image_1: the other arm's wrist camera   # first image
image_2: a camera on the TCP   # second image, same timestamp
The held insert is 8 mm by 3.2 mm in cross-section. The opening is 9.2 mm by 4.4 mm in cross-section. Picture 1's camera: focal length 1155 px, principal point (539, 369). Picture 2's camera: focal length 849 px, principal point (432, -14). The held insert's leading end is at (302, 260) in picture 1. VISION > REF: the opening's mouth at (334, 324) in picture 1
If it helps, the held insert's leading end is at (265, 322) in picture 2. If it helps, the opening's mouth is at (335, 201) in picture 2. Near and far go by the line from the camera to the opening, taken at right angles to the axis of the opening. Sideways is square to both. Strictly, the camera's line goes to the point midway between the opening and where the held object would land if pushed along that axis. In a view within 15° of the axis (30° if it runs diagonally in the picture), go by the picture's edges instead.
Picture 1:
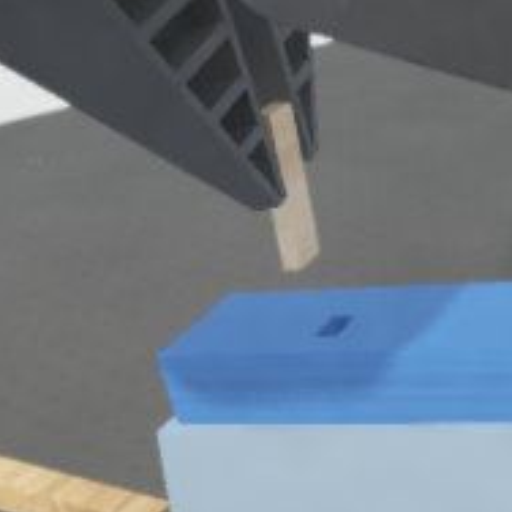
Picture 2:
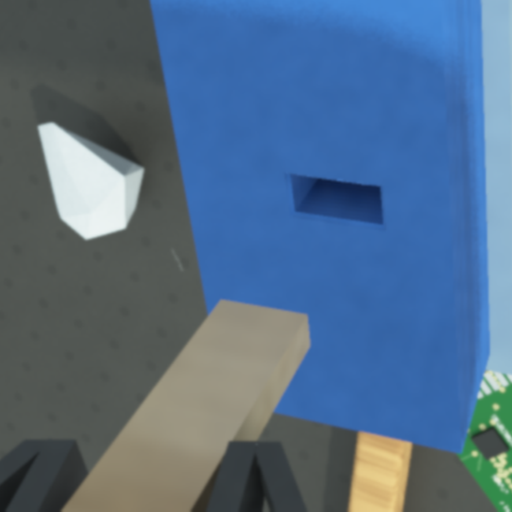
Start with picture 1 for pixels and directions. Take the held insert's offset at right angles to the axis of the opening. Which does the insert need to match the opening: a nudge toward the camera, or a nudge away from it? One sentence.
It needs a nudge toward the camera.
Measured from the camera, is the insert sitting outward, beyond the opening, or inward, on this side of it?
Outward
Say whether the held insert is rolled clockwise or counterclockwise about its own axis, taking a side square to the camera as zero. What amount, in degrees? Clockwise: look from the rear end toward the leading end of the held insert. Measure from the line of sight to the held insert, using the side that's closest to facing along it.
Hard to tell from this view: probably between 40.0° clockwise and 12.0° clockwise. A closer look or another angle would help.
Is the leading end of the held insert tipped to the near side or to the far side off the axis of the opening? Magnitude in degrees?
far side, 2.0°
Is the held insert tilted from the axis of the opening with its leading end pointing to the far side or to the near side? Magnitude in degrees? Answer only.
far side, 2.0°
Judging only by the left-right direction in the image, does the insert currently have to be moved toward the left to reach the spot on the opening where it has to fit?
No
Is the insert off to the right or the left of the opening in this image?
The left
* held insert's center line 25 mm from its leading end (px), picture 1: (273, 120)
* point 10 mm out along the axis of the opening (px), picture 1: (322, 272)
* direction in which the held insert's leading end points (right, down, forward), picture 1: [0.10, 0.89, 0.45]
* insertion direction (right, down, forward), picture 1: [0.15, 0.89, 0.43]
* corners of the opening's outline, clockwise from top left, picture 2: (288, 176), (379, 188), (382, 227), (293, 214)
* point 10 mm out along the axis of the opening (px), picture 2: (290, 272)
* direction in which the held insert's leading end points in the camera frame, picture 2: [0.27, -0.32, 0.91]
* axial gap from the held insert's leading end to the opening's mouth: 11.5 mm
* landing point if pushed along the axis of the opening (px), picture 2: (318, 236)
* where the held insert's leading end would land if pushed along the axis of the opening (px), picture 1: (317, 320)
